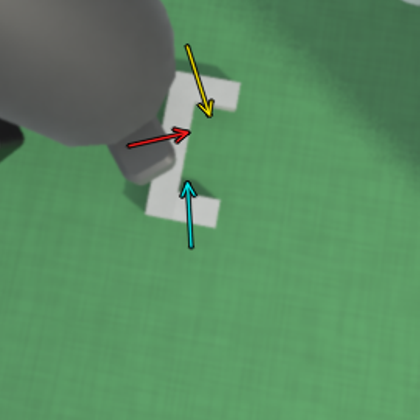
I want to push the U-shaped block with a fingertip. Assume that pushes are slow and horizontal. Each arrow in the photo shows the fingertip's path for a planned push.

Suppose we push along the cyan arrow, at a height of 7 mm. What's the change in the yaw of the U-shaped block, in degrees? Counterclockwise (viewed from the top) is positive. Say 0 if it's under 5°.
0
